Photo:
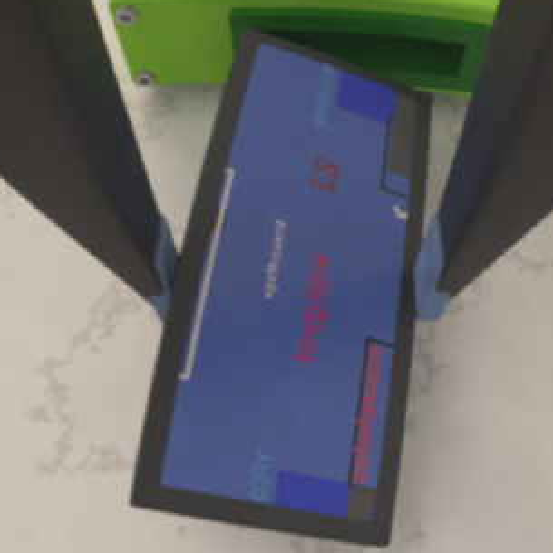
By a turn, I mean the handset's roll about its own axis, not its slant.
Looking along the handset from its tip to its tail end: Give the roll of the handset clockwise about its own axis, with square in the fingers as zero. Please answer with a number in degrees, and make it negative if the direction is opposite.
-20

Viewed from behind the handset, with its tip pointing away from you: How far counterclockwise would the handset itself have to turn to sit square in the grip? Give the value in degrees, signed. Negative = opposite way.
20

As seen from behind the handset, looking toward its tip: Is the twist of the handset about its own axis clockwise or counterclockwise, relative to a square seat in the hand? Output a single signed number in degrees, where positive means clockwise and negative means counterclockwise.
20

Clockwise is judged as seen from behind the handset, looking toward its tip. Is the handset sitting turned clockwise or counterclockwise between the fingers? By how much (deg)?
clockwise, 20°
